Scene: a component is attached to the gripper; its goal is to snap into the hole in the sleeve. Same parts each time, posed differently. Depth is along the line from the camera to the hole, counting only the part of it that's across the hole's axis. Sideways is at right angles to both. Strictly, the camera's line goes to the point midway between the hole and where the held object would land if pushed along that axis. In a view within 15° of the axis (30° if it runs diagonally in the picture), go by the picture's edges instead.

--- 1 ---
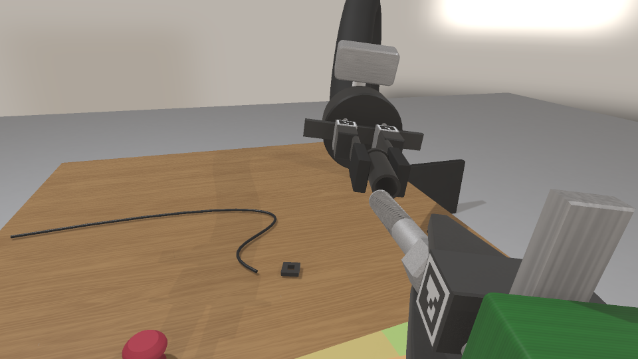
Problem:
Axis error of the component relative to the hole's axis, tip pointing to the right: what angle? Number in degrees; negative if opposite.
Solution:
-9
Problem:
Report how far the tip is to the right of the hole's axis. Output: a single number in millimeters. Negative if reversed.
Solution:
-5.9
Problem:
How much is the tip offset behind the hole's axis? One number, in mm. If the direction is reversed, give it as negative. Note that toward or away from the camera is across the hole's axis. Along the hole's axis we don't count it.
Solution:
-3.8
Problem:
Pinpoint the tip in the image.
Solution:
(379, 199)

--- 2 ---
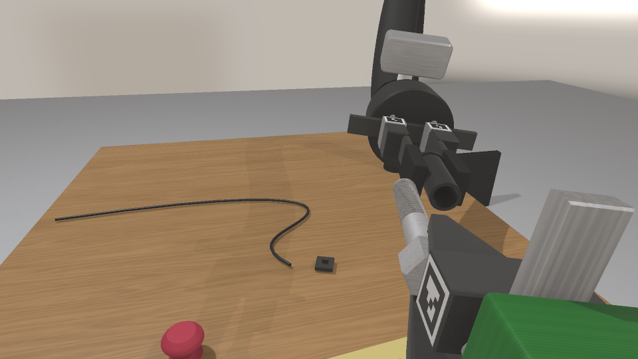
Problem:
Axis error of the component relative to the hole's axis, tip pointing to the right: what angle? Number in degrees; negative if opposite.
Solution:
0
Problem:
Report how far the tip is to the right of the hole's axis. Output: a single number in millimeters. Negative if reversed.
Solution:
-17.6
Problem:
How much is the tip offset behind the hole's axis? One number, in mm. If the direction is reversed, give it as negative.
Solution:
-14.8
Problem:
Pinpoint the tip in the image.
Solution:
(403, 188)

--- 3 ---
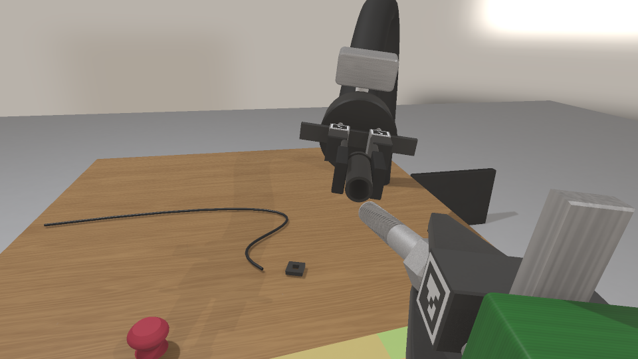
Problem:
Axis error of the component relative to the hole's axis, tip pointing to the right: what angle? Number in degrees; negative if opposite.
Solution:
-21
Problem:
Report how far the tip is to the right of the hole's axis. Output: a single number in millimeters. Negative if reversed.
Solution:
4.7
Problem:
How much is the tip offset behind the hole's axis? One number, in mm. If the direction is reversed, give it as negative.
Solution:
1.5
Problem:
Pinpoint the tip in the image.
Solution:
(368, 211)
